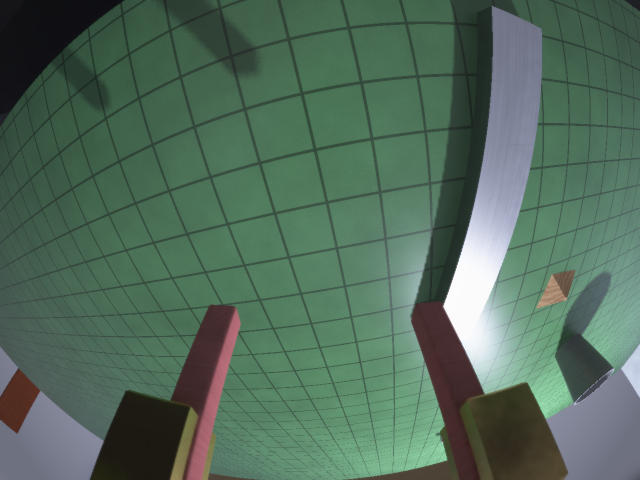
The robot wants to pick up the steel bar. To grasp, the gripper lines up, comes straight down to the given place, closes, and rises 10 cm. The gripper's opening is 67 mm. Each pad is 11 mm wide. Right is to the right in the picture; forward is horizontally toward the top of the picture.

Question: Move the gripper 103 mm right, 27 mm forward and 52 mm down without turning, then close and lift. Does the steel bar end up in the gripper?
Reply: Yes.

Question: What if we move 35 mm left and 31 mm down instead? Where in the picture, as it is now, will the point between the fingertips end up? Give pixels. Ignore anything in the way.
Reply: [251, 267]

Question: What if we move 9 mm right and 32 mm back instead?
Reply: [344, 362]

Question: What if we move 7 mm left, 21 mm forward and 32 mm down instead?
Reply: [309, 225]

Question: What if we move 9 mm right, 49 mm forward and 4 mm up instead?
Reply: [360, 191]

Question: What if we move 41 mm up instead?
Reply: [329, 416]

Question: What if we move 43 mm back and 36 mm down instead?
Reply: [323, 323]

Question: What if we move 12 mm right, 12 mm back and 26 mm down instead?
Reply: [349, 293]
